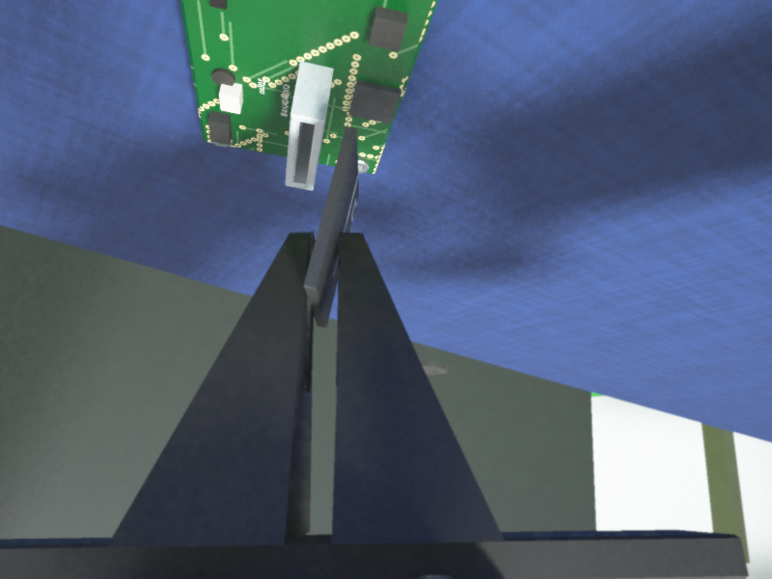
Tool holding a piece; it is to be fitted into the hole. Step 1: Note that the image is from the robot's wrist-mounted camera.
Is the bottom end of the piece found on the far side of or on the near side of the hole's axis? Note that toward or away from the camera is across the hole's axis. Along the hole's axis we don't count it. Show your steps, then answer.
Leading end at [353, 162], hole at [302, 157]
Gap along the axis ≈ 7.3 mm
Pushed straight in, it lands at [357, 132]
Its miss has a component of 34.0 px to the near side
Scale that way ≈ 2.65 px/mm
Offset = 34.0 / 2.65 = 12.8 mm
Final answer: Near side

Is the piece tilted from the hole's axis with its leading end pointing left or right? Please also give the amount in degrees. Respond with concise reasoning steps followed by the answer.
Leading end at [353, 162]
30 mm back along its center line: [318, 299]
If it were straight, that would be at [335, 301]
The difference has a component of 16.5 px left
At about 5.42 px/mm, that's 16.5 / 5.42 = 3.0 mm
Its tail end leans asin(3.0 / 30) = 6° that way, so its leading end points right
Final answer: Right, 6 degrees

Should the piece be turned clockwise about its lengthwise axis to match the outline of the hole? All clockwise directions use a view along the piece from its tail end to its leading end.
Yes

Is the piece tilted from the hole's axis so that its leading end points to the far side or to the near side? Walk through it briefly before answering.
Leading end at [353, 162]
30 mm back along its center line: [318, 299]
If it were straight, that would be at [335, 301]
The difference has a component of 1.6 px to the far side
At about 1.73 px/mm, that's 1.6 / 1.73 = 0.9 mm
Its tail end leans asin(0.9 / 30) = 2° that way, so its leading end points to the near side
Final answer: Near side

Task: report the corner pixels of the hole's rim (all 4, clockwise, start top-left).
[299, 123], [314, 126], [305, 186], [293, 183]

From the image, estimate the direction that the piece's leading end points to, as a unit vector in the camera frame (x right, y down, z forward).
[0.19, -0.92, 0.33]

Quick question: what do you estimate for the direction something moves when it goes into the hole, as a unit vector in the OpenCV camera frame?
[0.09, -0.93, 0.35]

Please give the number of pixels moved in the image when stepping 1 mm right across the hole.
4.5
